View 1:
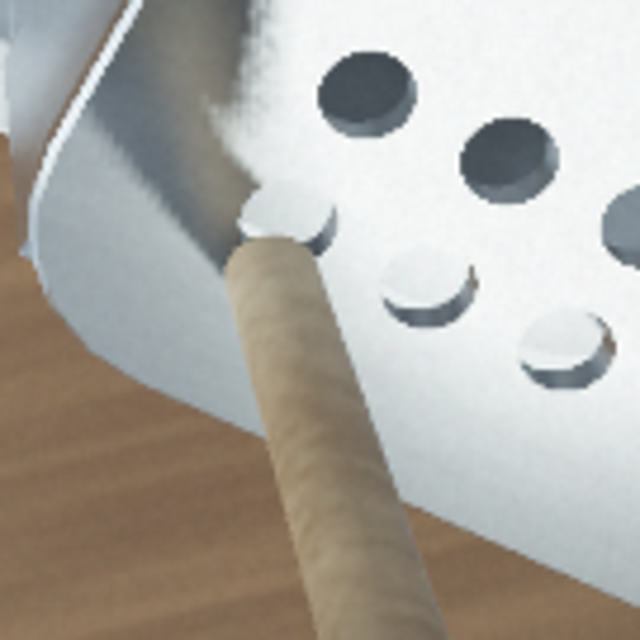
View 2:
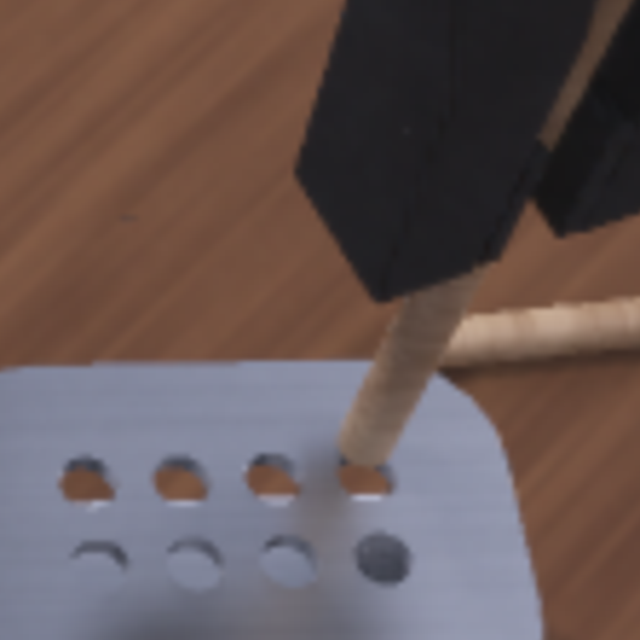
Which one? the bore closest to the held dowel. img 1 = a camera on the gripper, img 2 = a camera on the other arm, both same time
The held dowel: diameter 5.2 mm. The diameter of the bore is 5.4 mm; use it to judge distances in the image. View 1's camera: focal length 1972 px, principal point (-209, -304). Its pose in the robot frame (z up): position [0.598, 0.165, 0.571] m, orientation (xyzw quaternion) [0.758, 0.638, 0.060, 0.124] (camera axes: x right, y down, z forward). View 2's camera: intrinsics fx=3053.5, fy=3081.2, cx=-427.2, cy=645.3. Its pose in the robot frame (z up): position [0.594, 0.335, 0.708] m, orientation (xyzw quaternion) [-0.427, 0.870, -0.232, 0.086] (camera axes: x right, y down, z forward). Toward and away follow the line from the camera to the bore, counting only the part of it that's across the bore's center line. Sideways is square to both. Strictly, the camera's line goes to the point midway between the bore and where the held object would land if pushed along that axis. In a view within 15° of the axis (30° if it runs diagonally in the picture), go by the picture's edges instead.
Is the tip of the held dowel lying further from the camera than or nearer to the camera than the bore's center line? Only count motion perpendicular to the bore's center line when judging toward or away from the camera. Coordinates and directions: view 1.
Further

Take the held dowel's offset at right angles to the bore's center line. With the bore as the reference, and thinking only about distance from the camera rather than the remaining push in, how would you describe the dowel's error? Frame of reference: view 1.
Further from the camera than the target

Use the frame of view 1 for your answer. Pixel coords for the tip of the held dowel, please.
(272, 276)

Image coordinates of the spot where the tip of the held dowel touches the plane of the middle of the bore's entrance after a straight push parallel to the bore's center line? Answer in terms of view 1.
(267, 262)

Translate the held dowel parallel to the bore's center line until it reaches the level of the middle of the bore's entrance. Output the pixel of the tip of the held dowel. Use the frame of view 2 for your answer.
(360, 451)

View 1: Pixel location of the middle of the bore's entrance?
(289, 223)

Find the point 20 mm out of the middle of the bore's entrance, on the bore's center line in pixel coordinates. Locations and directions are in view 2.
(430, 353)

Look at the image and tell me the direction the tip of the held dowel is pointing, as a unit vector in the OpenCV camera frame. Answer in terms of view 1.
[0.07, -0.26, 0.96]

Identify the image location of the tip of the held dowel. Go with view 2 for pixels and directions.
(364, 443)

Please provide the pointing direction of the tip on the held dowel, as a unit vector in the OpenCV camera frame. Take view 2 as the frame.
[-0.05, 0.48, 0.88]

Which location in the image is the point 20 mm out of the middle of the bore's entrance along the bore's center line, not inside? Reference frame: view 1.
(366, 450)

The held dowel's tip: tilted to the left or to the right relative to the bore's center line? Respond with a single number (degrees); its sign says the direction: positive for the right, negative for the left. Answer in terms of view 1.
0

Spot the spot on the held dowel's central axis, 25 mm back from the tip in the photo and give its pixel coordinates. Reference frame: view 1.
(369, 593)

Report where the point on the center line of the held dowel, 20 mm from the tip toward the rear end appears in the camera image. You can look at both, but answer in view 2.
(428, 318)

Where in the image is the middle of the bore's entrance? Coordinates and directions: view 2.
(367, 476)
